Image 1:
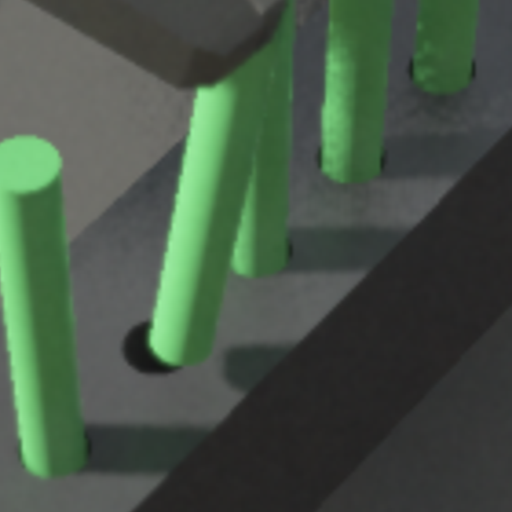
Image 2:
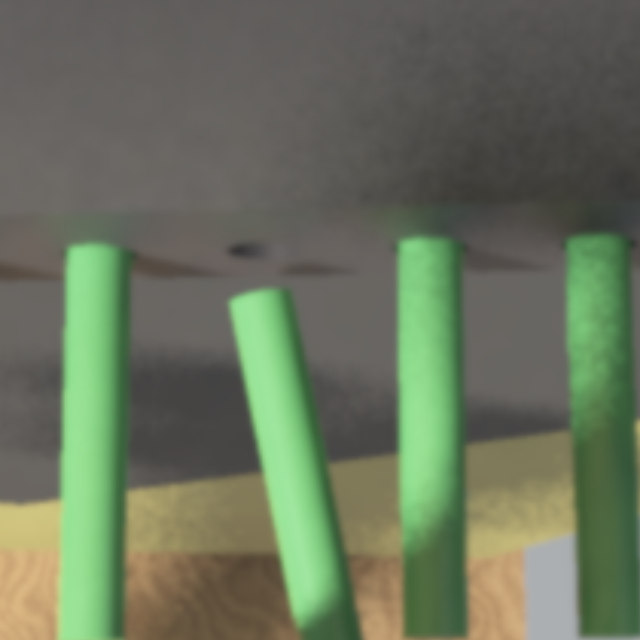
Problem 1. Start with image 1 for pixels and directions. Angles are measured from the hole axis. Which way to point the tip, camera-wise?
Away from the camera.
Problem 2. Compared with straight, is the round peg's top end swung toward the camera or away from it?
The top end is swung away from the camera.
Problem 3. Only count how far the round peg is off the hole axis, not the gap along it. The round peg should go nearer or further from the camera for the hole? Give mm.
Further, 2.2 mm.
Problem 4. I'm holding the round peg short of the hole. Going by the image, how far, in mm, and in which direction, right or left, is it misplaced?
1.7 mm, right
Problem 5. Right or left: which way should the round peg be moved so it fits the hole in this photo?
left
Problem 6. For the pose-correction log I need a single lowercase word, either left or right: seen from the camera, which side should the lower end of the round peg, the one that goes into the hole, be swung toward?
right
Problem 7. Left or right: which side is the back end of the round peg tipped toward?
Right
